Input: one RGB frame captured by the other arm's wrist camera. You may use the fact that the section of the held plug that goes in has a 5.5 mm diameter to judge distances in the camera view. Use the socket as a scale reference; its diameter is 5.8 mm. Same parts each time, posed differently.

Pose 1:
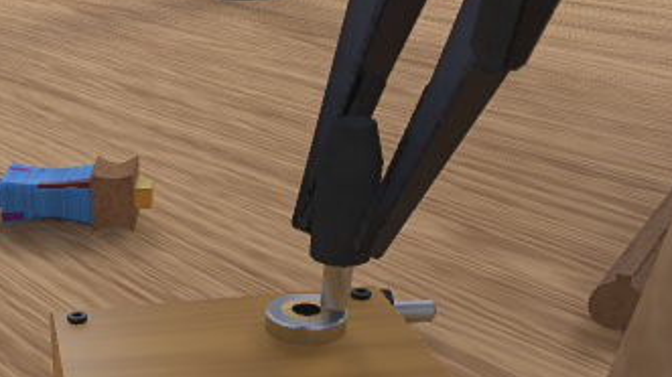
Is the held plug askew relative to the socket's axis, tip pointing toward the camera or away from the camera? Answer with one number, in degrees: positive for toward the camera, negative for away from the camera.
0

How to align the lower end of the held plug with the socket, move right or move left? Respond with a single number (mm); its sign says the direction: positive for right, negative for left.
-5

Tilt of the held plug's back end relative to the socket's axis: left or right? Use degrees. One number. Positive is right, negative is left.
+1

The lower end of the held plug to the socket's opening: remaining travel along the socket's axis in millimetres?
1 mm

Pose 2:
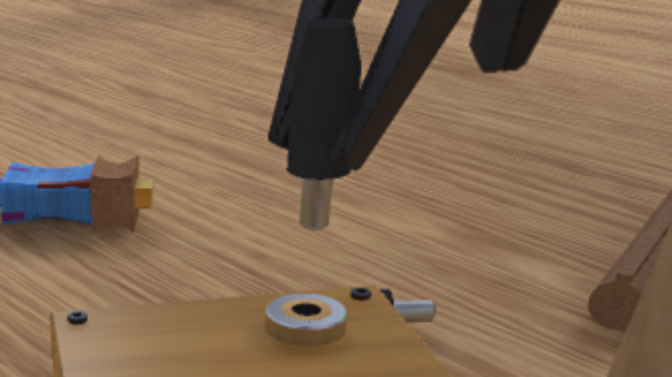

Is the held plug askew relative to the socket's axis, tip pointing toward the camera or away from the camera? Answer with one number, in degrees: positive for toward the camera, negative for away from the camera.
0

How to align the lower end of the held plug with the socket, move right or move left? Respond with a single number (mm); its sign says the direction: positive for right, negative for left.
0

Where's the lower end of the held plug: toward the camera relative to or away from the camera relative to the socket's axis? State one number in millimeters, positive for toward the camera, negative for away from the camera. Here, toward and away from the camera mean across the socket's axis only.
0

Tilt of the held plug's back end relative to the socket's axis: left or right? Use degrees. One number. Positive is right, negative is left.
0

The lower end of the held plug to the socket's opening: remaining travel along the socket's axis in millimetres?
17 mm

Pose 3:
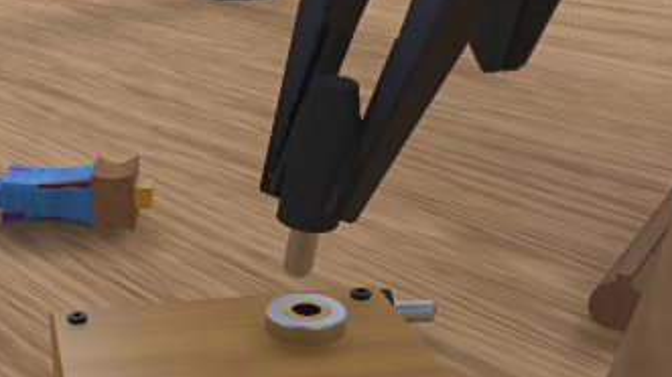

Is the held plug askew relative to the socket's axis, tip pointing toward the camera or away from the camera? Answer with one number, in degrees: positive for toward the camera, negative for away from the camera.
-3

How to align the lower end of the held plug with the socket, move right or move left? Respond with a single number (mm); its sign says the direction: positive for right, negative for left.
+3

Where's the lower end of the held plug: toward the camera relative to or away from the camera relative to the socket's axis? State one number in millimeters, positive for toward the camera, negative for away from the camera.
+2

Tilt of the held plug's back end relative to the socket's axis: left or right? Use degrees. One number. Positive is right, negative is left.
+7

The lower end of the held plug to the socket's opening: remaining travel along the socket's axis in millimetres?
9 mm

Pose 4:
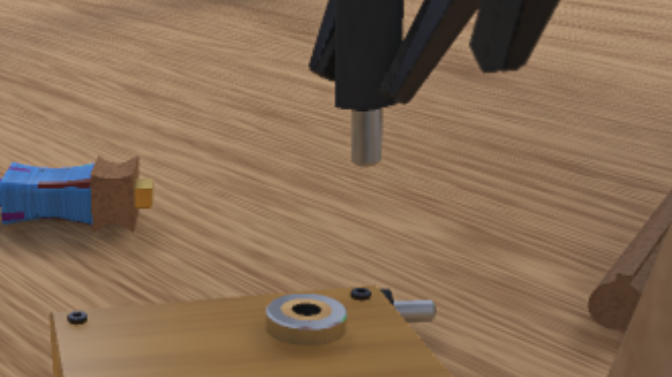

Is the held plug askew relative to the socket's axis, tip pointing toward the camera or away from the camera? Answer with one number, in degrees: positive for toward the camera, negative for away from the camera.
+4

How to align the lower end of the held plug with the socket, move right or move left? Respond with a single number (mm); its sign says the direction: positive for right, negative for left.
-8

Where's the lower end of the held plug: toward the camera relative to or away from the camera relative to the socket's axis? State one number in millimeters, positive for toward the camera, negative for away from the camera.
-6

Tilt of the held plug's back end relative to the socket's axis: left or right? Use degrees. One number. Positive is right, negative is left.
-5

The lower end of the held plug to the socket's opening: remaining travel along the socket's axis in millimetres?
27 mm

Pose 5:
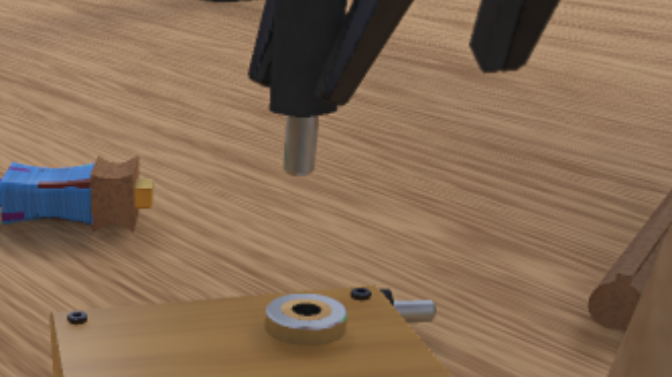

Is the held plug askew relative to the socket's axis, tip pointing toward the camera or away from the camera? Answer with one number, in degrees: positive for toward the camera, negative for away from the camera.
+3

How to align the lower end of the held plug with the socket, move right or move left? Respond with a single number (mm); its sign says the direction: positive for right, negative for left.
+3

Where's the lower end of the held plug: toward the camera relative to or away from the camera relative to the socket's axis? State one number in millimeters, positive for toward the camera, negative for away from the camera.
+8

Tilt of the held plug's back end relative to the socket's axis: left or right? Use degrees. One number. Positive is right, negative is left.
0

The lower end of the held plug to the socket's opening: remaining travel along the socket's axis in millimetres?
30 mm
